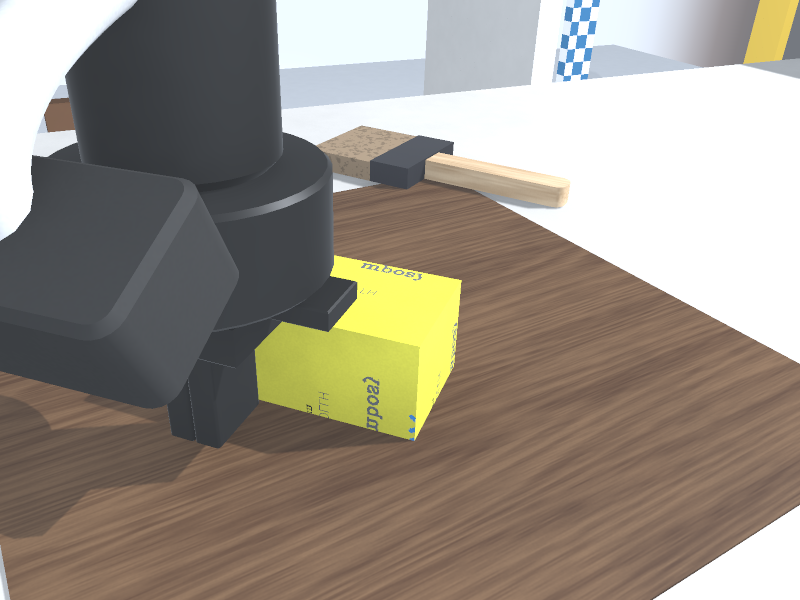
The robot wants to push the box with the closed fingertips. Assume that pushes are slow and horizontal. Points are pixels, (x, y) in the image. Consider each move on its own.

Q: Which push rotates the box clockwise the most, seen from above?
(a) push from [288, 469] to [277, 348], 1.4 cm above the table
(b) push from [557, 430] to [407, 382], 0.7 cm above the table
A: (a)

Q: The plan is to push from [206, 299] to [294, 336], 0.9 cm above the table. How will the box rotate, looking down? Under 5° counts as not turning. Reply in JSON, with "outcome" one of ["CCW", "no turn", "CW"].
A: {"outcome": "no turn"}

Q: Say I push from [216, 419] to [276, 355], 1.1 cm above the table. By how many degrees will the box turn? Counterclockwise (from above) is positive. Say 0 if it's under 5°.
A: -27

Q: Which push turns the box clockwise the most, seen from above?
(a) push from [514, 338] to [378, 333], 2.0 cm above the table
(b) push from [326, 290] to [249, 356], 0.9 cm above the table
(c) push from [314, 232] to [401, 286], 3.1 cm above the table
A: (c)

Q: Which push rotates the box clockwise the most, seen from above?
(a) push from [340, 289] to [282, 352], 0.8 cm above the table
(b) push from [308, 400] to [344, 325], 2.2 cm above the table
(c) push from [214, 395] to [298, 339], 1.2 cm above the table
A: (c)

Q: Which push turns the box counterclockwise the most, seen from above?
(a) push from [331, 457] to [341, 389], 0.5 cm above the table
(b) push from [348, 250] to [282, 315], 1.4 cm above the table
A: (b)
